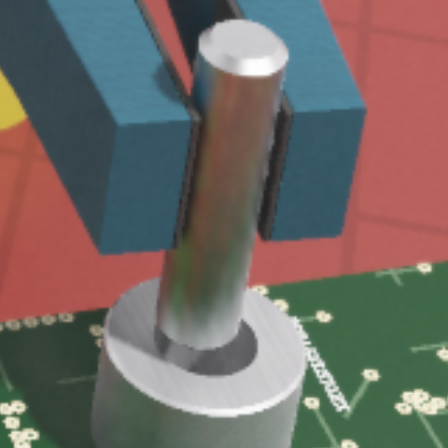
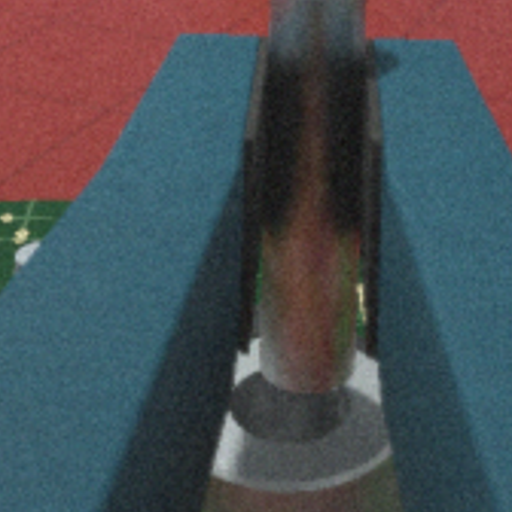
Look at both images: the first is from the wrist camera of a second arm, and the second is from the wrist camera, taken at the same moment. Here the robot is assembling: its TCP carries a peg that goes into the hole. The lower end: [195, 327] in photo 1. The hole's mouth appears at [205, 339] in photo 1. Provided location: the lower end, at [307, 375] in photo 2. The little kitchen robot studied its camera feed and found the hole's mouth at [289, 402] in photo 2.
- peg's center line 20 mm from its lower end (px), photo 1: [225, 154]
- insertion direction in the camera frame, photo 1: [-0.07, 0.87, 0.49]
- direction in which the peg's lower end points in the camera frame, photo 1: [-0.07, 0.87, 0.49]
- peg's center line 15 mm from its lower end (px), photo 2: [312, 187]
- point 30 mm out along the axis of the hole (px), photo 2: [300, 25]
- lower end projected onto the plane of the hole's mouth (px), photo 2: [306, 399]
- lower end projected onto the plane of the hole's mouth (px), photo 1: [192, 343]

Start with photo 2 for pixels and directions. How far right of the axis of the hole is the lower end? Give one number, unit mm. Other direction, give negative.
1.3

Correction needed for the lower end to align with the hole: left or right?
left

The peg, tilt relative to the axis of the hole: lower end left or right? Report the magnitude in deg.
0°

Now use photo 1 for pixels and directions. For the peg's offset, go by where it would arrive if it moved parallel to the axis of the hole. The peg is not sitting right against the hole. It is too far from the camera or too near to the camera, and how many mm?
Too near to the camera, by 0.9 mm.
